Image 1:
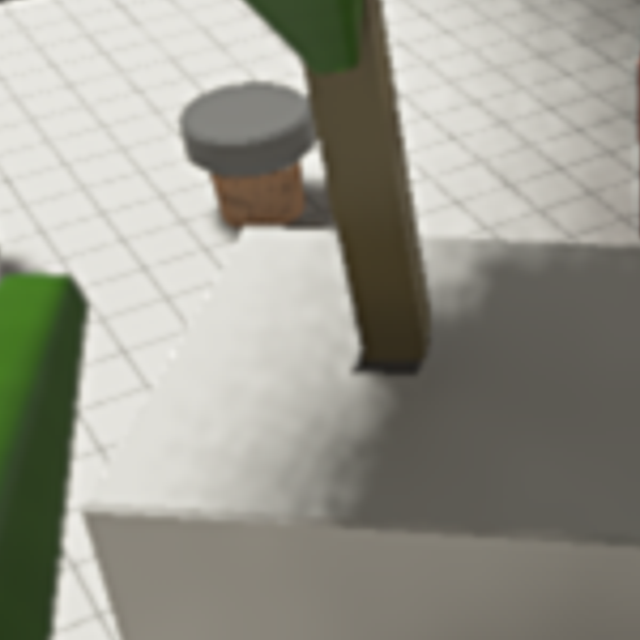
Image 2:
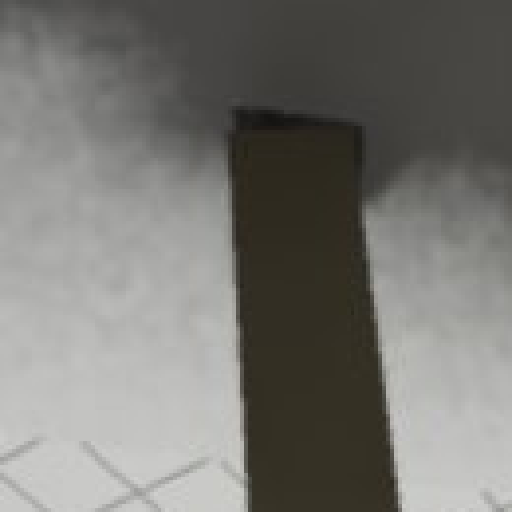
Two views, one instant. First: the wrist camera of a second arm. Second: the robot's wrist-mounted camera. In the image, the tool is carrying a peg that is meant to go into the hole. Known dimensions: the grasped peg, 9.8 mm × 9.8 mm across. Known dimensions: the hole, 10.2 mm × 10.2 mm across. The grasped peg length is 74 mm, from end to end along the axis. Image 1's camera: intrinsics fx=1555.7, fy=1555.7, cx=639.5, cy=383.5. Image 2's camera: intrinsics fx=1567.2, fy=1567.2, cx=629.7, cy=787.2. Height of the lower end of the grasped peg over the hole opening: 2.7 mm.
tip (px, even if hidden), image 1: (398, 340)
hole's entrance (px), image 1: (392, 353)
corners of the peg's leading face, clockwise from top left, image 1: (372, 320), (429, 319), (424, 360), (366, 360)
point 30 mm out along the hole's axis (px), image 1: (370, 185)
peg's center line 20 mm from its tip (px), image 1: (380, 242)
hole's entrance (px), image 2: (298, 173)
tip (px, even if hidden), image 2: (296, 179)
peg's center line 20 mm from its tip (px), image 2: (310, 342)
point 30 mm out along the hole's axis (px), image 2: (253, 420)
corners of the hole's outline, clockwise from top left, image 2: (234, 107), (362, 127), (358, 233), (238, 216)
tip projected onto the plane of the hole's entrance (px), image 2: (299, 160)
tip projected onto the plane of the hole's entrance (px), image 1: (400, 354)
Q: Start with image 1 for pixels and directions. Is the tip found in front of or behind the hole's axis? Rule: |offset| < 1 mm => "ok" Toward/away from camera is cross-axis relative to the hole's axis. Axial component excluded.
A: ok
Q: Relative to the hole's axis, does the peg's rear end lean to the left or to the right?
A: left
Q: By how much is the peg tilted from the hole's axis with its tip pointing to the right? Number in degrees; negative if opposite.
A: 2
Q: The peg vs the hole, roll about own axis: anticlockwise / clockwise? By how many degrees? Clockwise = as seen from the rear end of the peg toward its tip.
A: anticlockwise, 6°
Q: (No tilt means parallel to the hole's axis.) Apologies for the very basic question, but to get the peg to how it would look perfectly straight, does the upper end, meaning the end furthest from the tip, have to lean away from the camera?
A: Yes
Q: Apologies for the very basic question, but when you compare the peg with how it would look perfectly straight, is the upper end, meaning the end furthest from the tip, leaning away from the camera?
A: No
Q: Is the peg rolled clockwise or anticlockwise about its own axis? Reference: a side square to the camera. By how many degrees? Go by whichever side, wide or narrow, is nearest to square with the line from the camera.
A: Unclear from this view: probably between 24° clockwise and 4° anticlockwise. A closer look or another angle would help.
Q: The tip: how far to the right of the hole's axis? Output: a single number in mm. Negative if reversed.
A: 1.2
